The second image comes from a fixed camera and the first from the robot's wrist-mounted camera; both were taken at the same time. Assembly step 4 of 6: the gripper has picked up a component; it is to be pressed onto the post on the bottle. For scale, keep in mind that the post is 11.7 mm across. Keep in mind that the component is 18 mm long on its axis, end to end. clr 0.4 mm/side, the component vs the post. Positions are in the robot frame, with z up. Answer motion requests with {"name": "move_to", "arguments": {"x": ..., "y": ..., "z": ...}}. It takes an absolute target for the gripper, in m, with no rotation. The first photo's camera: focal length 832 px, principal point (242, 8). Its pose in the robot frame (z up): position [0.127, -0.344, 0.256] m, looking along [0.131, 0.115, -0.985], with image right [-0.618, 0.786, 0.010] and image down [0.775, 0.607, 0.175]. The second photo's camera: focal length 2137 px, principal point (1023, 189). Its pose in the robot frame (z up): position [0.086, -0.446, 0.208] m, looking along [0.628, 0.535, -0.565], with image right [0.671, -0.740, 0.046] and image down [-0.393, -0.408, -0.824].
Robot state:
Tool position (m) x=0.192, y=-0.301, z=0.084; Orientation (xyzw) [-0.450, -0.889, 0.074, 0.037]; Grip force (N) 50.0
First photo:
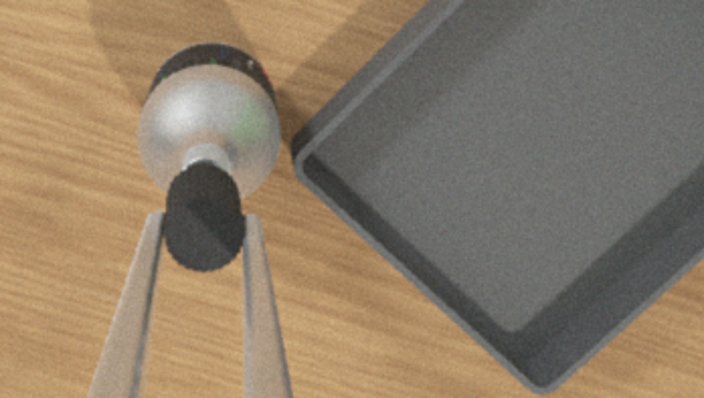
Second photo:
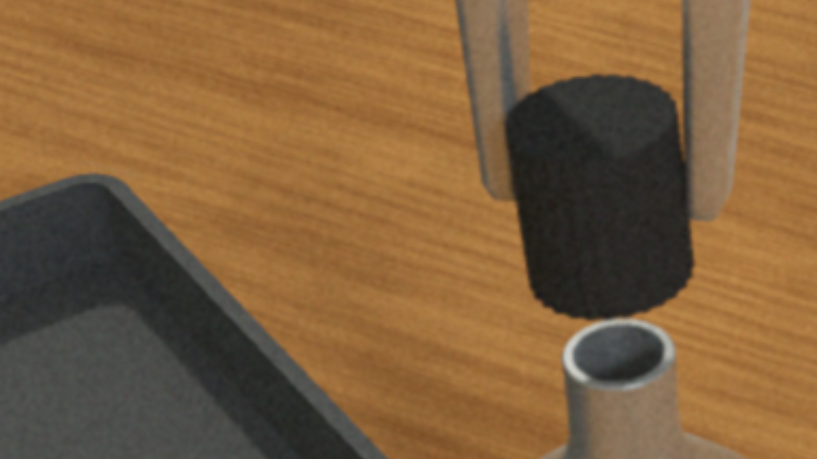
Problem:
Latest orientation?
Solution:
[-0.450, -0.889, 0.074, 0.037]

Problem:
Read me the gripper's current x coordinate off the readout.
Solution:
0.192 m

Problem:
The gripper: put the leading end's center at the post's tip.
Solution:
{"name": "move_to", "arguments": {"x": 0.192, "y": -0.301, "z": 0.073}}
